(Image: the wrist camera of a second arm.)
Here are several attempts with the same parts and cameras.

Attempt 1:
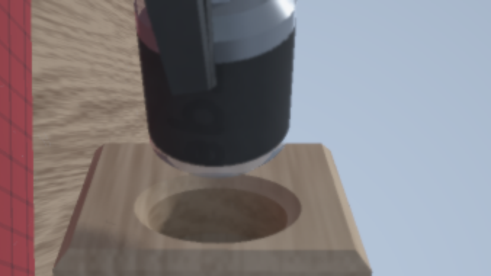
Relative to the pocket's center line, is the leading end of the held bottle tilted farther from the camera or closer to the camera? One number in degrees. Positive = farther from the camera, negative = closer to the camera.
16

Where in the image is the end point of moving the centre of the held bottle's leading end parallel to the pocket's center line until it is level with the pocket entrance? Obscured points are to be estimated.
[217, 210]

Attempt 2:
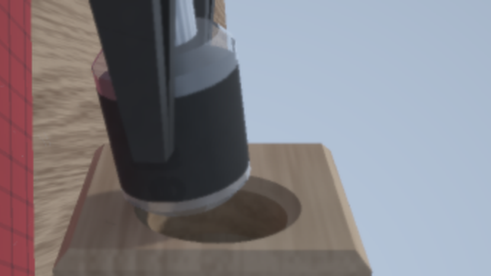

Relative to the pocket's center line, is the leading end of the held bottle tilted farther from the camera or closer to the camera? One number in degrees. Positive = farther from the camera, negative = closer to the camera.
5

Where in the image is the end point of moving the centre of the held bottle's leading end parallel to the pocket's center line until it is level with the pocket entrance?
[187, 202]

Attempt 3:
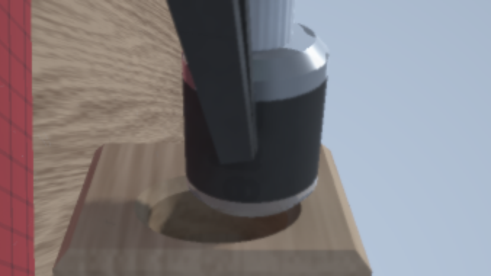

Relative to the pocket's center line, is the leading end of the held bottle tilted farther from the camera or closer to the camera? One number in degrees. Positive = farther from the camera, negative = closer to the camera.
6

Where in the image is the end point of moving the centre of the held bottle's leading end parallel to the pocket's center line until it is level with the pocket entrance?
[250, 202]
